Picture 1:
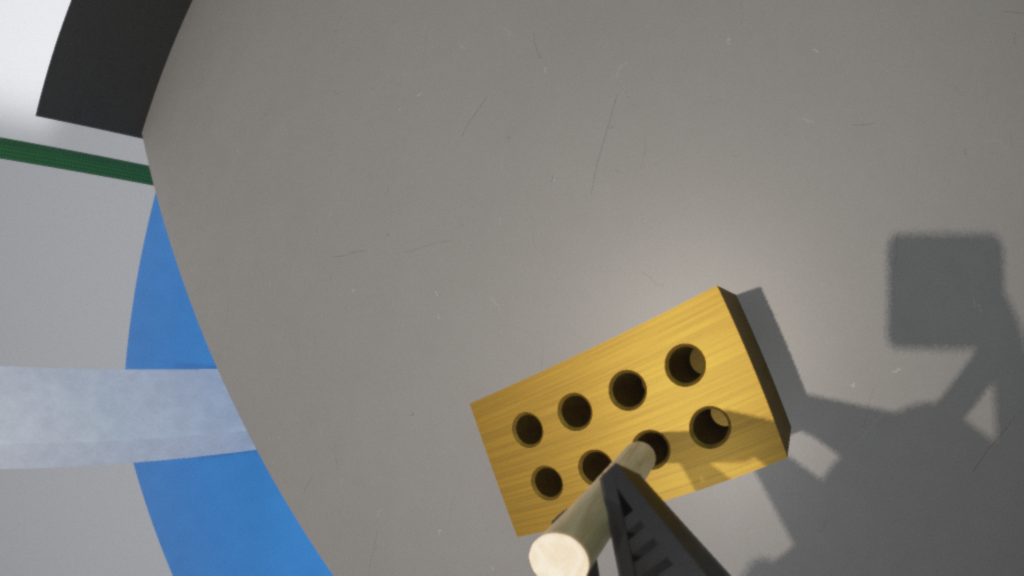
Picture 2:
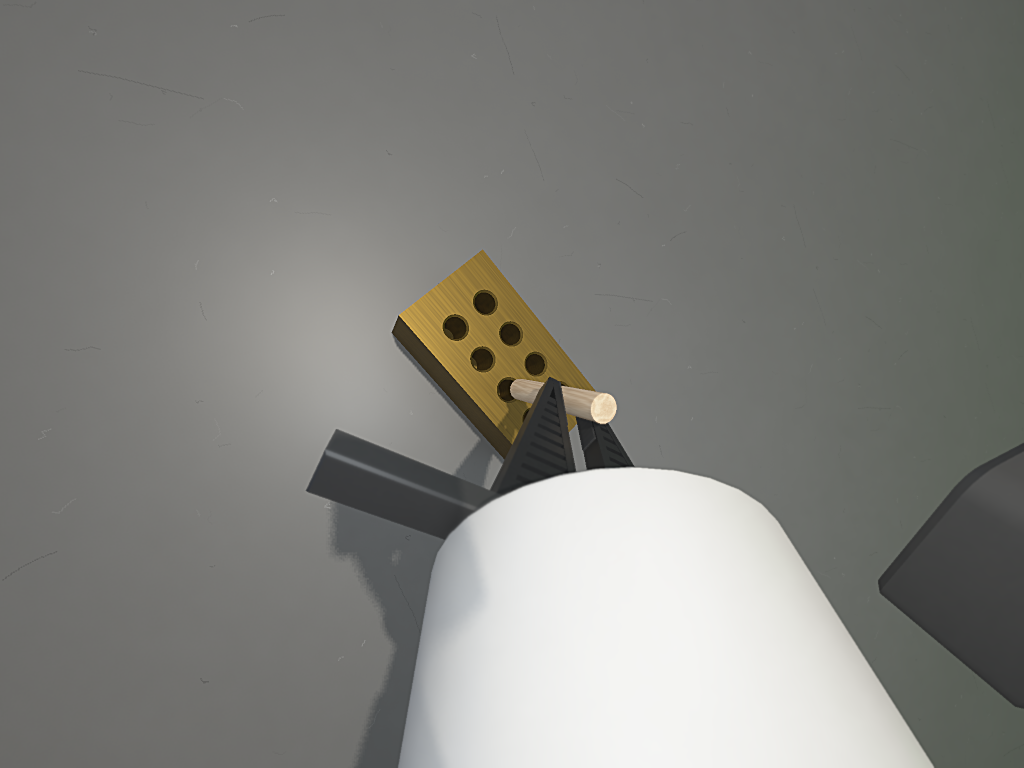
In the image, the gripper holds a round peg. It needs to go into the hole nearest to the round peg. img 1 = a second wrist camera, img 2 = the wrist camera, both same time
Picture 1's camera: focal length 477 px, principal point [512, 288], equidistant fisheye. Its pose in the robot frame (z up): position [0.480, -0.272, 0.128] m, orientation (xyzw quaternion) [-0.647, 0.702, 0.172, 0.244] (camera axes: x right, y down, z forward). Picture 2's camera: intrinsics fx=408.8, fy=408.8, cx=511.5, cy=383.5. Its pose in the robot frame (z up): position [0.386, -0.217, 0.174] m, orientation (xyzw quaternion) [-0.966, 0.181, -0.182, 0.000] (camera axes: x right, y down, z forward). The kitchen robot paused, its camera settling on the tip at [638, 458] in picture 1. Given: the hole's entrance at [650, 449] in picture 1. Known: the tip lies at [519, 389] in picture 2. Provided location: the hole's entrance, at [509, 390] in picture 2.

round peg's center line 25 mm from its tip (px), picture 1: [615, 489]
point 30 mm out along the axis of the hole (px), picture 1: [607, 480]
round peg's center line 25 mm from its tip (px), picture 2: [547, 395]
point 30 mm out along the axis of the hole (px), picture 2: [536, 385]
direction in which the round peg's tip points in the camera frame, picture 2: [-0.39, -0.08, 0.92]
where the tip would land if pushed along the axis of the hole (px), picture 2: [510, 390]
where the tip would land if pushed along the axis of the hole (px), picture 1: [652, 448]
